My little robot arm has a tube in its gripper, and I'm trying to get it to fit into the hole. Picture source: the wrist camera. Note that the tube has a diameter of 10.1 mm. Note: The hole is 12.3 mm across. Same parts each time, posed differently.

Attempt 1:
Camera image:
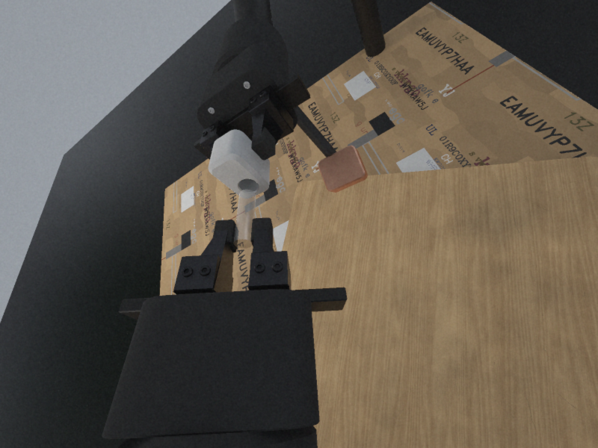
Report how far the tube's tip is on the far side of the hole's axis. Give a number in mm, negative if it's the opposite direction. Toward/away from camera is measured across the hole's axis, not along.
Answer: 0
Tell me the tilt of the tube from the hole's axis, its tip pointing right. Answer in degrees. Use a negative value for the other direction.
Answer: 0
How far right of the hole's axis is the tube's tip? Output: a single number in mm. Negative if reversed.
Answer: 0
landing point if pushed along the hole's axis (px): (248, 186)
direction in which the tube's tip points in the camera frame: [-0.04, -0.83, 0.56]

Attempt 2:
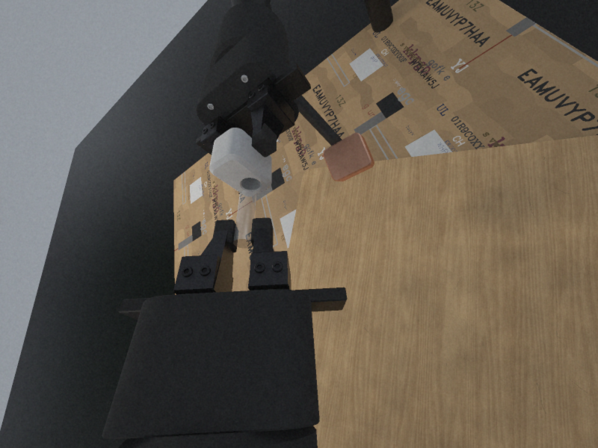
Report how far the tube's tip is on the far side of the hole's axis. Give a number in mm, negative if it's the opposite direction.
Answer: 1
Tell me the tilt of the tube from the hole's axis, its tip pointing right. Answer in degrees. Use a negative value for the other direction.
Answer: 2
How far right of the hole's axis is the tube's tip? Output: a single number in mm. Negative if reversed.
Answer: -1
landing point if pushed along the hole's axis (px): (248, 186)
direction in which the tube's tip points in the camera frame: [-0.04, -0.82, 0.57]

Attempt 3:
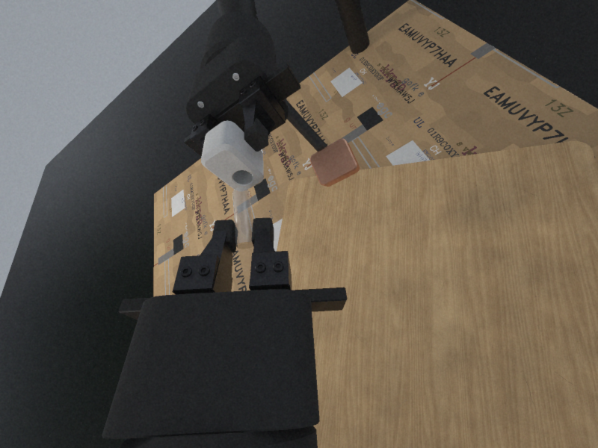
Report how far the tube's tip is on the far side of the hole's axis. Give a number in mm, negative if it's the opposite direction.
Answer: 1
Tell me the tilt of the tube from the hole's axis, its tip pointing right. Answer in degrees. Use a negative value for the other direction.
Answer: -6
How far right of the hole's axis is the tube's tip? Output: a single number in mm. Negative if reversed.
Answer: -1
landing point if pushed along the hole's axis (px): (241, 179)
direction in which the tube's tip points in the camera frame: [-0.17, -0.89, 0.42]

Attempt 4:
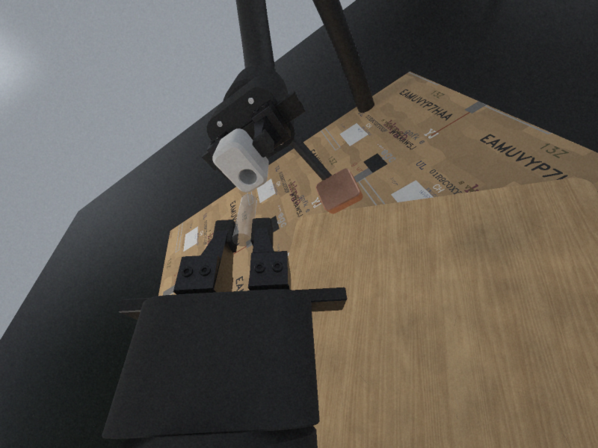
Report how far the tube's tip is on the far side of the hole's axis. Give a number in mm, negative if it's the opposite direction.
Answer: 3
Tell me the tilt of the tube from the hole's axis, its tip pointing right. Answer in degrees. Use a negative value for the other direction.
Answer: 0
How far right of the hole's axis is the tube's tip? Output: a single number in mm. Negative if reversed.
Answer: 4
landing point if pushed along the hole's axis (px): (252, 181)
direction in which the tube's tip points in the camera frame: [-0.04, -0.68, 0.74]

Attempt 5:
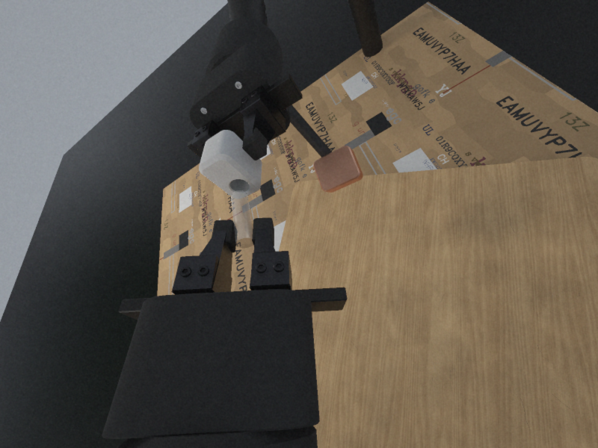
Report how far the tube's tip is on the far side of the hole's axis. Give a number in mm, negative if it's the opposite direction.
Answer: 0
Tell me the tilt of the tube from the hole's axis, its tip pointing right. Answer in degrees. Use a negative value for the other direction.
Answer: -10
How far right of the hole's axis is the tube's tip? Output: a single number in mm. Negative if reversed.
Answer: 0
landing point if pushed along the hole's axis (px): (240, 187)
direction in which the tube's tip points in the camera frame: [-0.23, -0.79, 0.57]

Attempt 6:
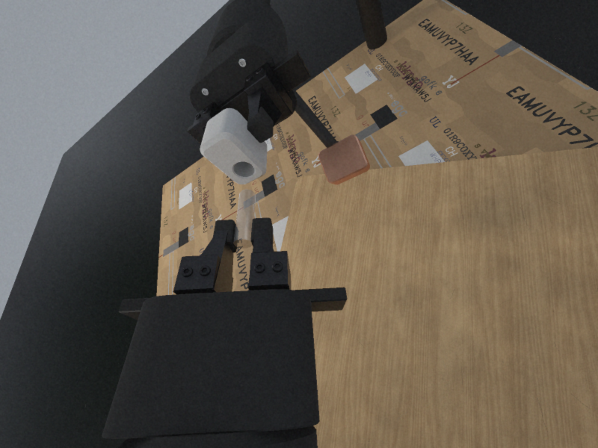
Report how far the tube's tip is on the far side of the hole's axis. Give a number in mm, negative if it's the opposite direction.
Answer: 13
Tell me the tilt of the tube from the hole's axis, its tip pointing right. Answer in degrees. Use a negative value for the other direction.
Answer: 0
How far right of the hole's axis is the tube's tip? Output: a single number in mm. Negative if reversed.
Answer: 4
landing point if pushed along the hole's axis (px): (248, 186)
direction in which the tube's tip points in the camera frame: [-0.04, -0.83, 0.56]

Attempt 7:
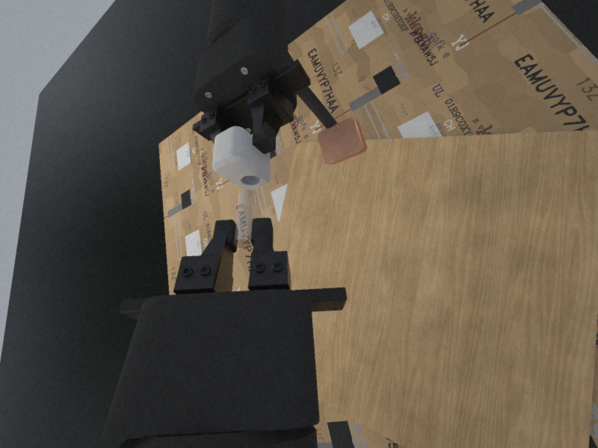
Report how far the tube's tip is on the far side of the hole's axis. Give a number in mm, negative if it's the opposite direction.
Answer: -7
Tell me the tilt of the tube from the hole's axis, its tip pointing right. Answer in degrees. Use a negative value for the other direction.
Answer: 2
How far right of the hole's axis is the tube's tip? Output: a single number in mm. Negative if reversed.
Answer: -2
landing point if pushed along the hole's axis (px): (248, 175)
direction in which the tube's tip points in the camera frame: [-0.04, -0.83, 0.56]

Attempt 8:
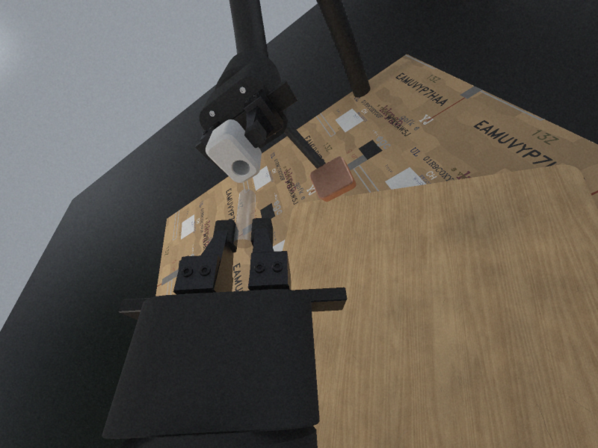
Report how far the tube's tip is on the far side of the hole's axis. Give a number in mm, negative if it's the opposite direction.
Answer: -3
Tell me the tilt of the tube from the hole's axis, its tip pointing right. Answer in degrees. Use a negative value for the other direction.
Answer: -3
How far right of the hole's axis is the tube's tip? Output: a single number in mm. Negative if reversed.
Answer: 7
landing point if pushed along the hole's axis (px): (251, 167)
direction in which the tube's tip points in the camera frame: [-0.04, -0.83, 0.56]
